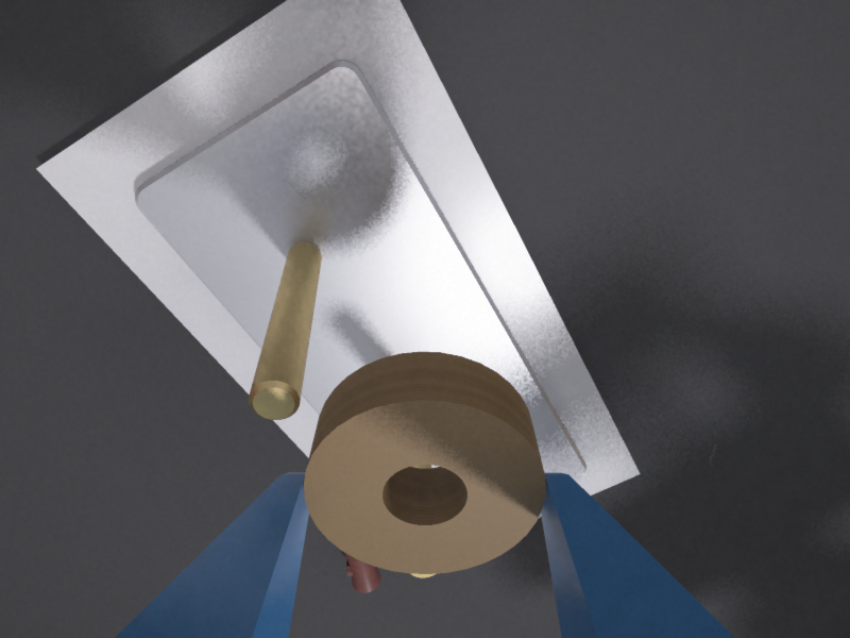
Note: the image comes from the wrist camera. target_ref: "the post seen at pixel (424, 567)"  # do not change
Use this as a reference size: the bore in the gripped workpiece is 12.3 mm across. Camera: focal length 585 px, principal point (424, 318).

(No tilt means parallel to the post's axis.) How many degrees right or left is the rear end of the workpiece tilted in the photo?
5° left.
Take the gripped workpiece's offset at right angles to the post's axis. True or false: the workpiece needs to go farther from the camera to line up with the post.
True
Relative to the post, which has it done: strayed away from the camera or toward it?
toward
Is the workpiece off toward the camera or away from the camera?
toward the camera
